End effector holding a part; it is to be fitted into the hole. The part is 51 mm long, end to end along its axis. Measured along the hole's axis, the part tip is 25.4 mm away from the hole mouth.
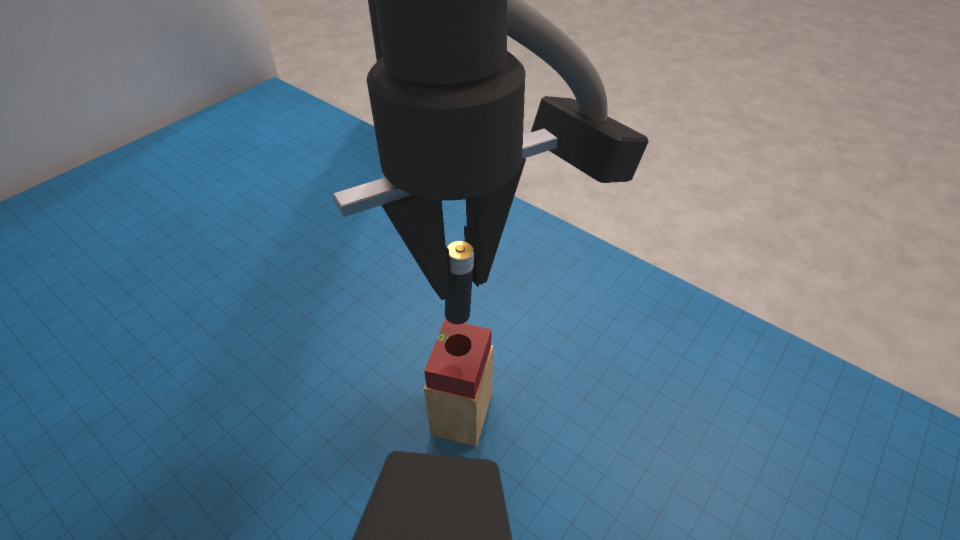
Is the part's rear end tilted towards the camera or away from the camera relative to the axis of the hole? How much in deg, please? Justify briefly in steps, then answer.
If it were straight, the part would be seen about 39° from end-on
It's seen about 41° from end-on
Its rear end leans 41 - 39 = 2° away from the camera, so its tip points towards the camera
Final answer: 2° away
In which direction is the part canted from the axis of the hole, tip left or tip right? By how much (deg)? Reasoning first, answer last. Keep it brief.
Tip at (457, 315)
50 mm back along its center line: (460, 249)
If it were straight, that would be at (454, 252)
The difference has a component of 6.2 px right
At about 2.01 px/mm, that's 6.2 / 2.01 = 3.1 mm
Its rear end leans asin(3.1 / 50) = 4° that way, so its tip points left
Final answer: 4° left
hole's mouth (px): (458, 345)
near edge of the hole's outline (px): (458, 356)
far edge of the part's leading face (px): (456, 305)
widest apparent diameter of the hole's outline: 27 px
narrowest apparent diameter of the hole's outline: 22 px
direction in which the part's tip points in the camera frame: [-0.06, 0.71, 0.70]
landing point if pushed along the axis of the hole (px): (458, 341)
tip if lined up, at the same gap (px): (456, 318)
